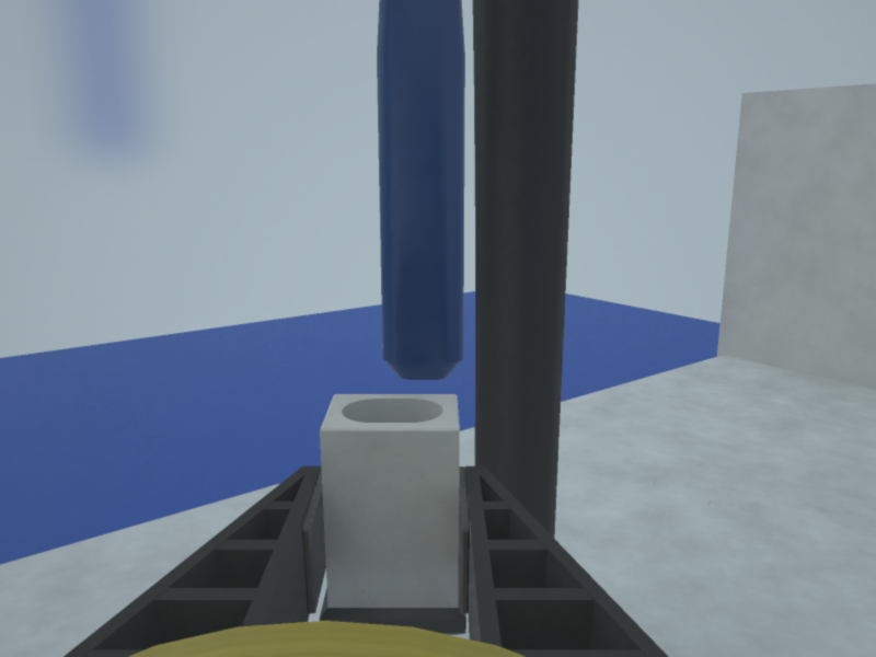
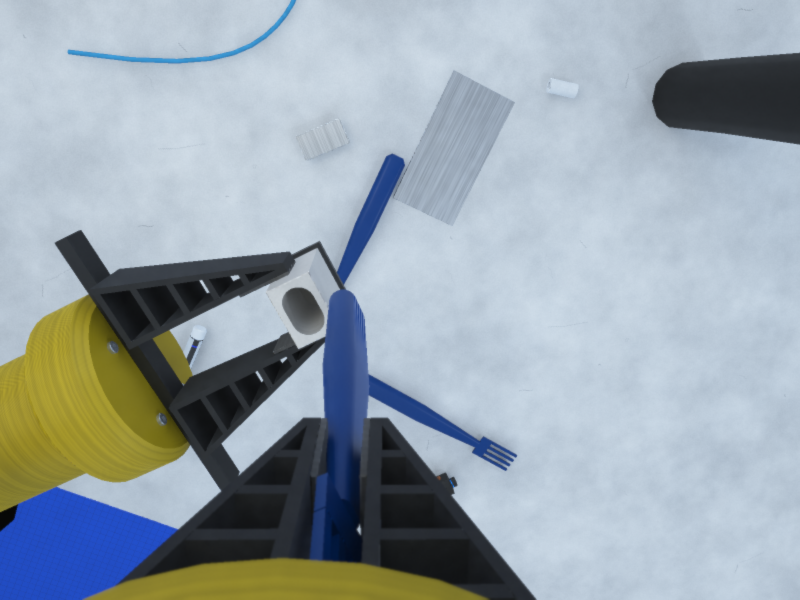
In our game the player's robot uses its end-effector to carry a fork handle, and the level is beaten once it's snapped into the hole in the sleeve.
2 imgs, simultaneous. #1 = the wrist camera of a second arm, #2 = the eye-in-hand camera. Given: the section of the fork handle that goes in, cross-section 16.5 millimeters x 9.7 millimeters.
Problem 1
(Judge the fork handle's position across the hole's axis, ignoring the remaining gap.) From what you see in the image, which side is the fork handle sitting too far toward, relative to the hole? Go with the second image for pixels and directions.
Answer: The right
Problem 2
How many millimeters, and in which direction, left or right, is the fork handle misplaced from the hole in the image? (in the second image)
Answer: 14.9 mm, right
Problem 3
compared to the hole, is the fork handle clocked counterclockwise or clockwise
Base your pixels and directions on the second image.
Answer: clockwise
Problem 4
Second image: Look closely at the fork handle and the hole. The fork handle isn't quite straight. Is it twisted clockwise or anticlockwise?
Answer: clockwise
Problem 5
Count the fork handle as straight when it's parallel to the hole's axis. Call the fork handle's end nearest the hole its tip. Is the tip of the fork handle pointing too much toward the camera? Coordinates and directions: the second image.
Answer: No
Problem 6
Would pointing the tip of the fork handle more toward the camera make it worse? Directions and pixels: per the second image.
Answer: No
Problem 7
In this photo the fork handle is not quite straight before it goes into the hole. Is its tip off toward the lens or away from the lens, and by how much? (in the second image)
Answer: Away from the lens, 2°
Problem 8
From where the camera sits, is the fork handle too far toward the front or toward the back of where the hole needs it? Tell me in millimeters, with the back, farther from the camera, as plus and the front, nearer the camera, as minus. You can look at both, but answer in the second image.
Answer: -5.4 mm
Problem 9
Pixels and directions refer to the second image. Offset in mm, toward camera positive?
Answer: 5.4 mm
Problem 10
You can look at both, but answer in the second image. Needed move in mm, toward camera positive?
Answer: -5.4 mm
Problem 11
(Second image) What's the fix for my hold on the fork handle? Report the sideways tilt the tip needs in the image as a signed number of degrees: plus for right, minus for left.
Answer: 2°
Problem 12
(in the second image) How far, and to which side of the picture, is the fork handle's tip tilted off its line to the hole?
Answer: 2° to the left
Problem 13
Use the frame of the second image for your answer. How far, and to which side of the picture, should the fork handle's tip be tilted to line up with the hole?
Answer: 2° to the right
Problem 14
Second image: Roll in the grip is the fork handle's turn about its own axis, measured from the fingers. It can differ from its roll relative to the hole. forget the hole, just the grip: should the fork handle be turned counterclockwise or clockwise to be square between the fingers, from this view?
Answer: clockwise
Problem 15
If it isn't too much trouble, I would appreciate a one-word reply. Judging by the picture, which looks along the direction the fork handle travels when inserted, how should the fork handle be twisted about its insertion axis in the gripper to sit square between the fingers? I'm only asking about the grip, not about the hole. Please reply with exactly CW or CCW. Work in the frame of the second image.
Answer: CW
